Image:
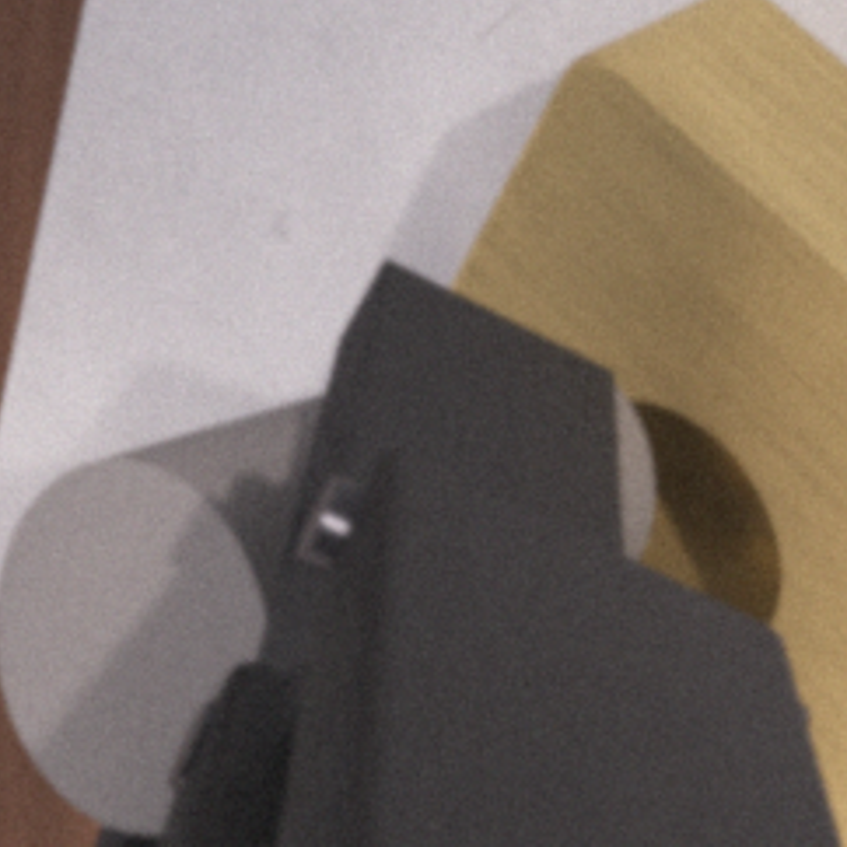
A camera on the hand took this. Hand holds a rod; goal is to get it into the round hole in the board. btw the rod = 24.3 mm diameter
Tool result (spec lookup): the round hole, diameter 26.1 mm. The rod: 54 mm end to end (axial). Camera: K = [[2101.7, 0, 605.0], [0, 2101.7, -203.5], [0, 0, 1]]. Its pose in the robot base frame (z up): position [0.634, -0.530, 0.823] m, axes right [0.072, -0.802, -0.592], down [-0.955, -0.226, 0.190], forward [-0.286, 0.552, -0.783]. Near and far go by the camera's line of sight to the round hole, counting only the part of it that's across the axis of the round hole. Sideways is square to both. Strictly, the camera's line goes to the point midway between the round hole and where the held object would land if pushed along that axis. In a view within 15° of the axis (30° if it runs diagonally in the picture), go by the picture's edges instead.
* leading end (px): (534, 475)
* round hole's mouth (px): (665, 531)
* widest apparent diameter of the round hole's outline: 285 px
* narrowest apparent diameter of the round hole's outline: 192 px
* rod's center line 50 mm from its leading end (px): (162, 629)
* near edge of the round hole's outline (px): (746, 472)
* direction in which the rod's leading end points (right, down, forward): [0.48, 0.07, 0.87]
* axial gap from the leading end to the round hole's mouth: 14.1 mm
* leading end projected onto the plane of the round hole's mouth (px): (626, 409)
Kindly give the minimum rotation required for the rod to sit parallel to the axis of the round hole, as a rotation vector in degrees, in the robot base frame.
[-5, -16, 0]
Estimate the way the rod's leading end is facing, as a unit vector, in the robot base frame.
[-0.28, 0.08, -0.96]
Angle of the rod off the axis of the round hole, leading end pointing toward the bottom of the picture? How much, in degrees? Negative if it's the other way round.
6
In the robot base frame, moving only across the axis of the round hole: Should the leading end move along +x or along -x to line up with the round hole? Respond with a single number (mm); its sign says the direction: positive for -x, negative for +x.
10.7
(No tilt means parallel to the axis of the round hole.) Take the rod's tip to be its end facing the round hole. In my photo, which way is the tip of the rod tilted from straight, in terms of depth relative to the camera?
Away from the camera
